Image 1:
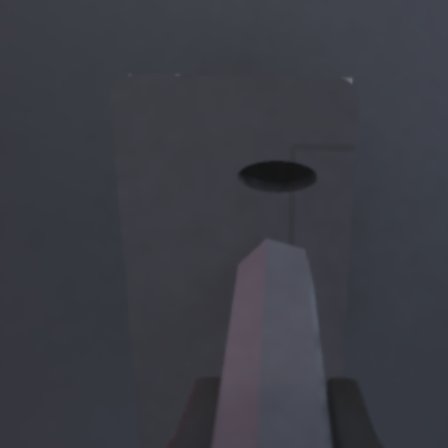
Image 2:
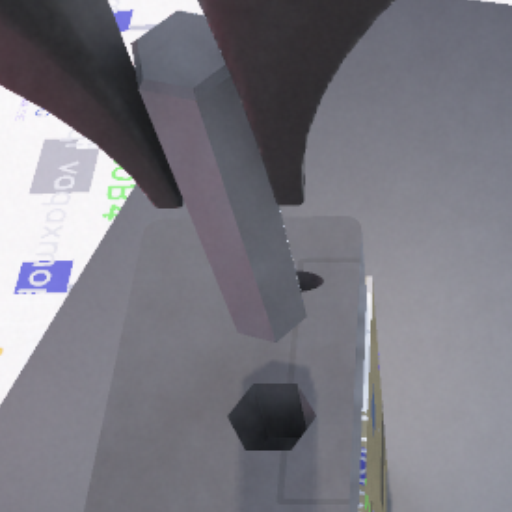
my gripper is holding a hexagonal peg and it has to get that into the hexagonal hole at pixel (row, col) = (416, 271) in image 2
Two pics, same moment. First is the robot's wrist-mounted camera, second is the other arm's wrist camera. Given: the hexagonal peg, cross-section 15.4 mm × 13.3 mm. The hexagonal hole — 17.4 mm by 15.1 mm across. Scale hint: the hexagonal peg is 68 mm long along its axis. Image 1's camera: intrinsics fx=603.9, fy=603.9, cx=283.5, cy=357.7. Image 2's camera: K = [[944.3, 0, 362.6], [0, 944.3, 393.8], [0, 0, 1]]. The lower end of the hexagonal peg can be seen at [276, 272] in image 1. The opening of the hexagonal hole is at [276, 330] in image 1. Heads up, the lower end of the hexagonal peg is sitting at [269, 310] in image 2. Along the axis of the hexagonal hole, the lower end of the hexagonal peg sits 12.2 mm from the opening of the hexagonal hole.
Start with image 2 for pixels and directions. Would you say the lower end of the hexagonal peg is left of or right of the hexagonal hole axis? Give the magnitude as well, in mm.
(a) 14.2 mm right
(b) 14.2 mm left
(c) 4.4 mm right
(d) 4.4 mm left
c

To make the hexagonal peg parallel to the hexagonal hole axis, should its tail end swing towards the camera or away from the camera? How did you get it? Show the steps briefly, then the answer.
Tip at [269, 310]
50 mm back along its center line: [214, 142]
If it were straight, that would be at [220, 98]
The difference has a component of 37.1 px towards the camera
At about 4.64 px/mm, that's 37.1 / 4.64 = 8.0 mm
Its tail end leans asin(8.0 / 50) = 9° that way, so its tip points away from the camera
Final answer: Away

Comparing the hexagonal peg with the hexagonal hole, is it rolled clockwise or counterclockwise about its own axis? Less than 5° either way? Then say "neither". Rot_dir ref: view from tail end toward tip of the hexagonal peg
Clockwise

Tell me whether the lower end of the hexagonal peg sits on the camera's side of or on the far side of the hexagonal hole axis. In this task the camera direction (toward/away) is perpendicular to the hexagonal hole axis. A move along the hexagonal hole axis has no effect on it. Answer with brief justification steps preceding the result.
Image 2: tip at [269, 310], hexagonal hole at [271, 416]
Image 1: tip at [276, 272], hexagonal hole at [276, 330]
Let g be the gap along the axis, d the offset away from image 2's camera, and s the offset to the right in image 2
s ≈ 4.4 mm
In image 2 it looks 19.6 mm out along the axis: 0.54 g + 0.84 d - 0.02 s = 19.6
In image 1 it looks -11.3 mm out along the axis: 0.33 g - 0.91 d - 0.26 s = -11.3
Solving: g = 12.2 mm, d = 15.6 mm
Final answer: Far side
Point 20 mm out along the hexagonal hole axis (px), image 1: [276, 364]
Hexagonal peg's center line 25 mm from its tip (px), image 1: [275, 335]
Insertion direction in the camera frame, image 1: [-0.01, -0.37, 0.93]
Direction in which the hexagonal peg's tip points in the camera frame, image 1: [-0.01, -0.52, 0.85]
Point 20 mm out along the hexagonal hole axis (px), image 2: [255, 356]
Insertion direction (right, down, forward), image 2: [0.06, 0.54, 0.84]
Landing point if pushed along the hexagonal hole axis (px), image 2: [278, 347]
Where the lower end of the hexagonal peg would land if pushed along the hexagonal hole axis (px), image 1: [276, 259]
